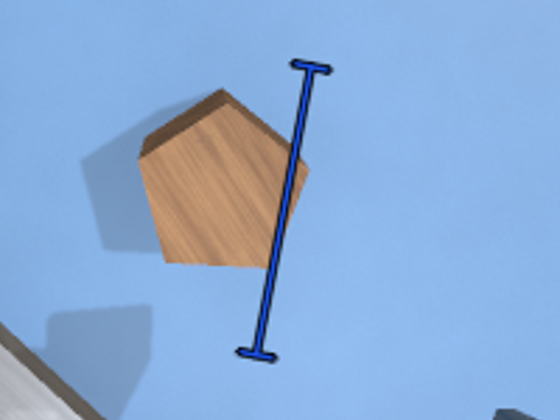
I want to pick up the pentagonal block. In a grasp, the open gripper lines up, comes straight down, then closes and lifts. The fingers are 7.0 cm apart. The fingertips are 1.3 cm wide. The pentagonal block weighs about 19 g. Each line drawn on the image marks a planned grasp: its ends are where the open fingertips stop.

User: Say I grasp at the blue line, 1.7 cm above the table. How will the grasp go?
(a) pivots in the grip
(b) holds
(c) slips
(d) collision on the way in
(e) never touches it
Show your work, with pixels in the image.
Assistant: Open fingertips: [256, 354] and [311, 66]
Way in: clear.
The fingers overlap it by 1.6 cm from their tips.
Width at the pads: 2.8 cm
Once gripped, the pads press on it about 20° from head-on.
Weight: about 19 g
Center of mass: [219, 178], 1.4 cm horizontally from the middle of where it's gripped
The pads can hold that.
Answer: b
